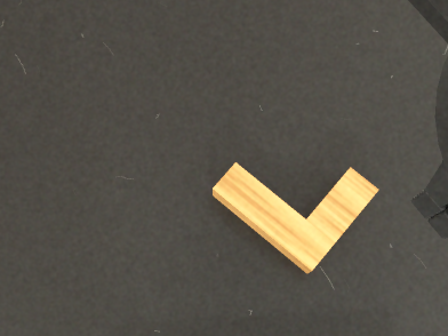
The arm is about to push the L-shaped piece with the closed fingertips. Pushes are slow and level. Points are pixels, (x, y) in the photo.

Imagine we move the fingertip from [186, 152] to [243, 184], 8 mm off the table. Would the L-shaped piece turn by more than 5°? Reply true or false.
false
